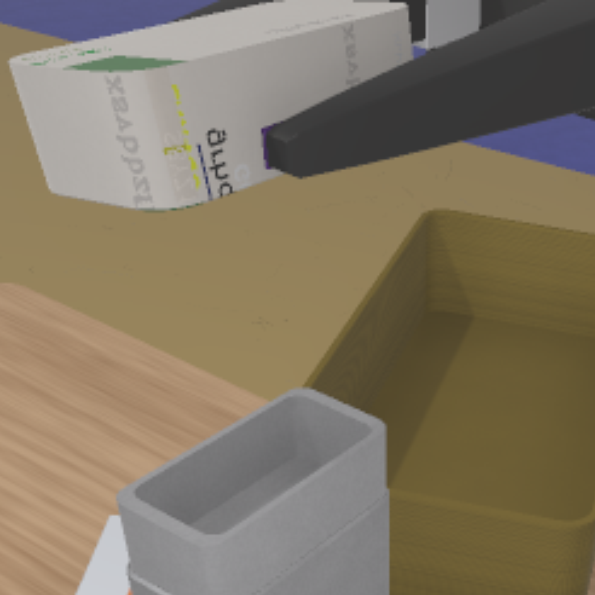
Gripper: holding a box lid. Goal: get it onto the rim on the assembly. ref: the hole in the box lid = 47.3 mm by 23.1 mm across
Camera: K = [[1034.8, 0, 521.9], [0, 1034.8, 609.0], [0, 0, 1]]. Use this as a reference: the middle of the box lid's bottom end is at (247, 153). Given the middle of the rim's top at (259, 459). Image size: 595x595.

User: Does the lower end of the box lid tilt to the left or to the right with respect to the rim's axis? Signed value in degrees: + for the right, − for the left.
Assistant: 7

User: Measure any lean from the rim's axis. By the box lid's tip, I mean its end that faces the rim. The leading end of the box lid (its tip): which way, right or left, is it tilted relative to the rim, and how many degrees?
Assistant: Right, 7°

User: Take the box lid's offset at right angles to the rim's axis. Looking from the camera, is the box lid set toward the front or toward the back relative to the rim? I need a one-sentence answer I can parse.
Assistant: It is set toward the back.

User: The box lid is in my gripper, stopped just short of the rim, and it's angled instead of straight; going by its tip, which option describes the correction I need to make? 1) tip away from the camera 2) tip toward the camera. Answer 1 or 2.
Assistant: 1

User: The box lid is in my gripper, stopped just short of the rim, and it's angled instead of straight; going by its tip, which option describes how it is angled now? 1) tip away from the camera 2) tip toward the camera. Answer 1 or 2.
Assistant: 2
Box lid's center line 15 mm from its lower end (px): (222, 31)
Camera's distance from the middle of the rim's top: 18.5 cm
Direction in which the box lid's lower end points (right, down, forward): [0.06, 0.79, 0.61]

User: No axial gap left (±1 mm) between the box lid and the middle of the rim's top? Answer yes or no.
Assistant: No
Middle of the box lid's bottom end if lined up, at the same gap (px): (229, 157)
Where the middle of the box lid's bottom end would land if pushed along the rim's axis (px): (273, 452)
